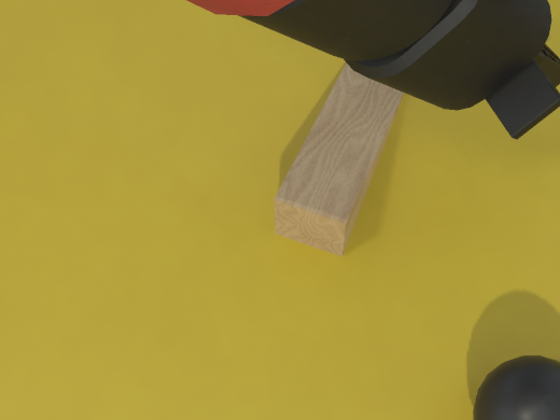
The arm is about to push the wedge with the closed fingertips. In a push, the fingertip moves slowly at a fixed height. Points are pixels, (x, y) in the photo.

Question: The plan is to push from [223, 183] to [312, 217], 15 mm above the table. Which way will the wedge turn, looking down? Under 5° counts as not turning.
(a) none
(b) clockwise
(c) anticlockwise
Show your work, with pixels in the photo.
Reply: In the photo, it goes mostly right.
The center of mass is at [335, 167].
The push's line passes below the center of mass.
Pushing right, below the center of mass, turns it counterclockwise.
Answer: c
